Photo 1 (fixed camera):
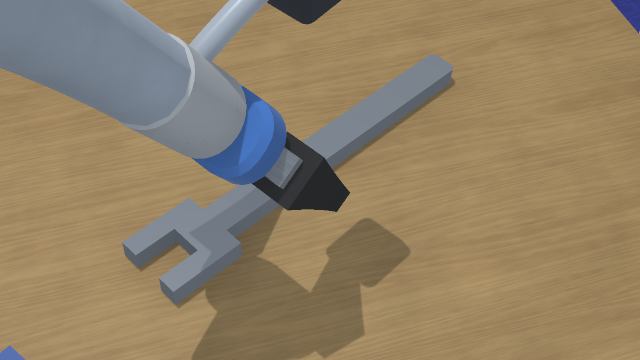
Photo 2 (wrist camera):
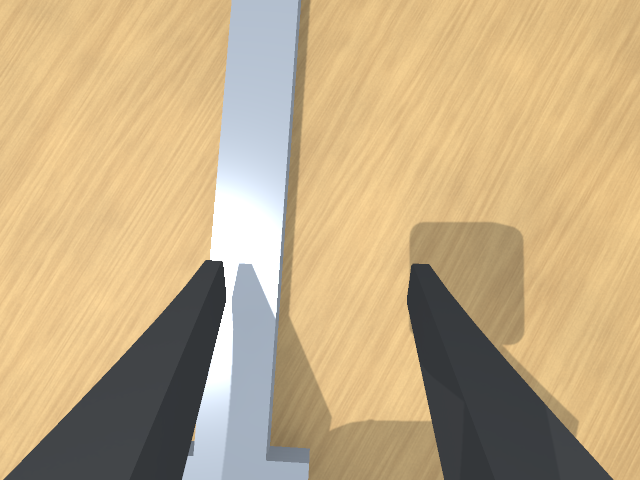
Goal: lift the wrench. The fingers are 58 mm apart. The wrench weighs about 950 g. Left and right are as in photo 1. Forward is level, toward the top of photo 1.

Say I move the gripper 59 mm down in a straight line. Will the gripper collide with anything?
Yes.
